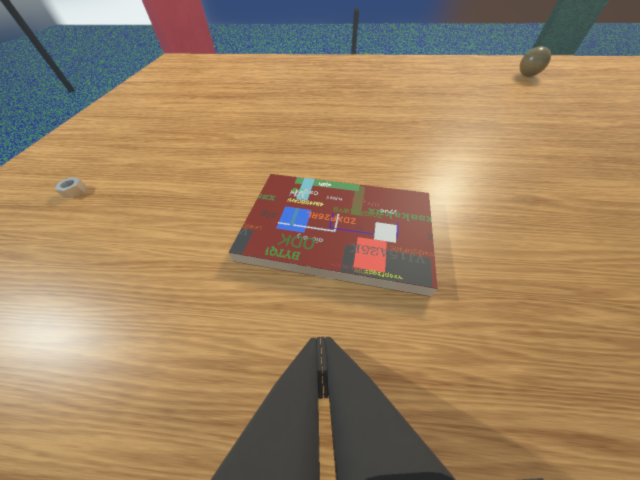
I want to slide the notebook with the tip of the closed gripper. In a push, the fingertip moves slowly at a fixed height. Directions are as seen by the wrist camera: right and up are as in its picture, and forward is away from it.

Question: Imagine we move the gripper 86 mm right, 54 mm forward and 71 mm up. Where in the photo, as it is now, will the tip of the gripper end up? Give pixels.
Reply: (425, 232)

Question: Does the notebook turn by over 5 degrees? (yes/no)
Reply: yes
